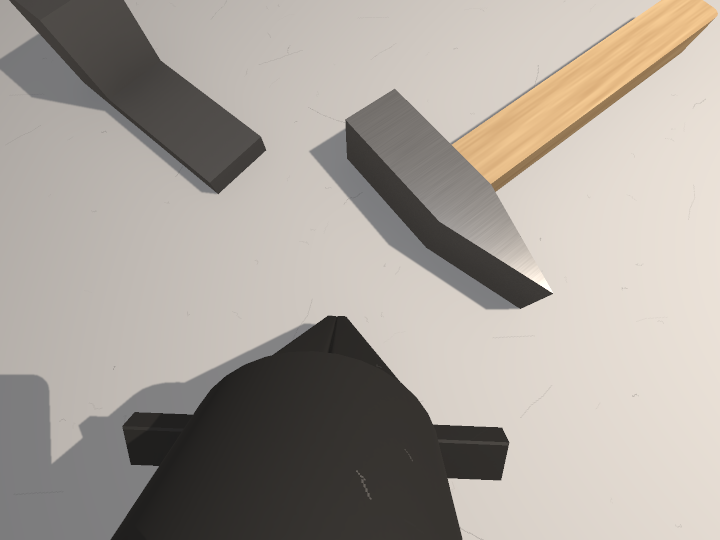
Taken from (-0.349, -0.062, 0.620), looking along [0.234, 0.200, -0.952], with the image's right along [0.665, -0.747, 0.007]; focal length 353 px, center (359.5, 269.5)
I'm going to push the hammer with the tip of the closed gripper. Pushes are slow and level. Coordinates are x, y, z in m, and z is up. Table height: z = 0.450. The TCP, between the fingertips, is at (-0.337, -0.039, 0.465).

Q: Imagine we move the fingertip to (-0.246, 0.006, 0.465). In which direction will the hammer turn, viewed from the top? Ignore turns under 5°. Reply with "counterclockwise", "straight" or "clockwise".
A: clockwise
